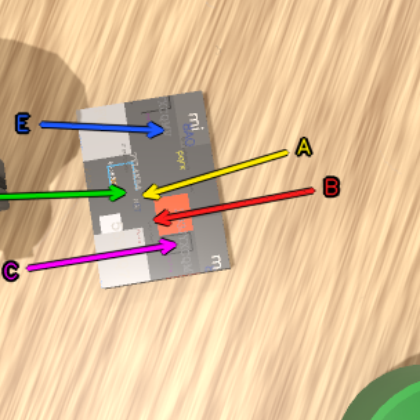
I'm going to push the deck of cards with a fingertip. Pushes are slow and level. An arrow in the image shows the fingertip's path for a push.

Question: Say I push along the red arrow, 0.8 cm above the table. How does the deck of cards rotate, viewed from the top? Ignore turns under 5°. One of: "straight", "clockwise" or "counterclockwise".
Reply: clockwise
